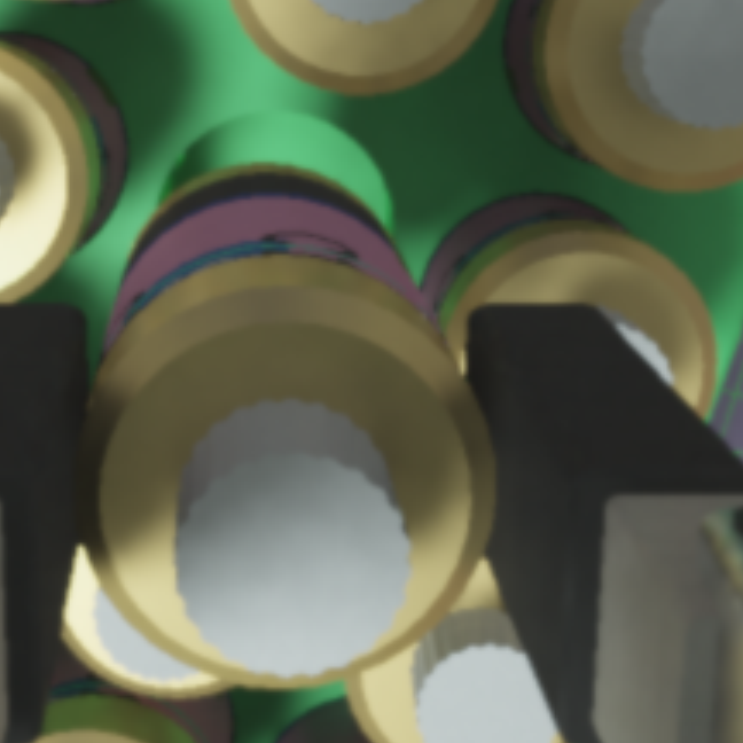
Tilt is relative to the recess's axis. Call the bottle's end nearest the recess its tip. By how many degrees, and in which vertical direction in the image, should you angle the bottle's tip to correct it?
3° down

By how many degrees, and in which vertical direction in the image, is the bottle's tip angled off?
3° up

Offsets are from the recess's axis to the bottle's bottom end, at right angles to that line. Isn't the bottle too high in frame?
No

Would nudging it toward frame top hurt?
No

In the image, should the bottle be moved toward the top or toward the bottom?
Top

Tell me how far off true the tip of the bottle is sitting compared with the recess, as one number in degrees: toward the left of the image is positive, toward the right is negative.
3°
